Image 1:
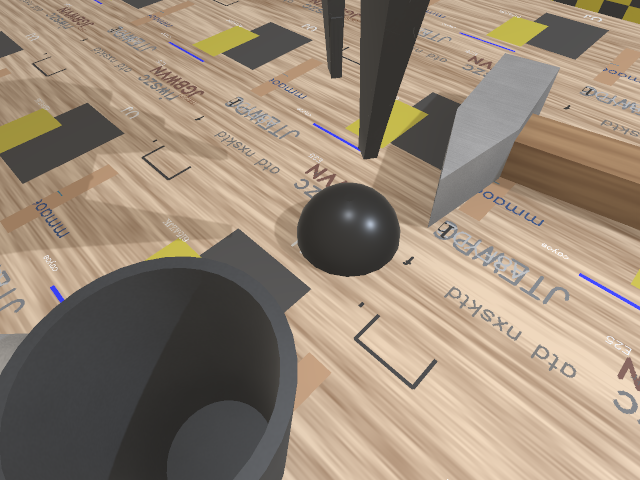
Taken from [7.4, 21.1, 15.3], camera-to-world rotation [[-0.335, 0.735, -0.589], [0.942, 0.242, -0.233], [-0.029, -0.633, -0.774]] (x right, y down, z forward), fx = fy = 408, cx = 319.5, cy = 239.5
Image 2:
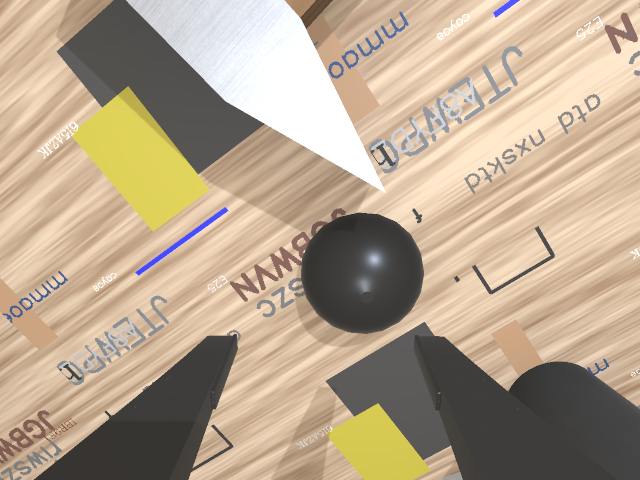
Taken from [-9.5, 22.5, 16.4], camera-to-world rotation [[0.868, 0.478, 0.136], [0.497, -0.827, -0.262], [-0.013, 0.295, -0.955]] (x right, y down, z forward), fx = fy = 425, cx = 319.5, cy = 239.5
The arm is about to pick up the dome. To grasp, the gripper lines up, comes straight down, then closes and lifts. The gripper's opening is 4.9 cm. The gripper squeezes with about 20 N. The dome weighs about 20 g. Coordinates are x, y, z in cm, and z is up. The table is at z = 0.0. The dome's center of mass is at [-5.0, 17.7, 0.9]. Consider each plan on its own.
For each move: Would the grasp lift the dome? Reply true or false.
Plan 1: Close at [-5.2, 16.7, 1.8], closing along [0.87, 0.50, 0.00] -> false
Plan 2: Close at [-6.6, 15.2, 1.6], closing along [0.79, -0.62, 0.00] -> false
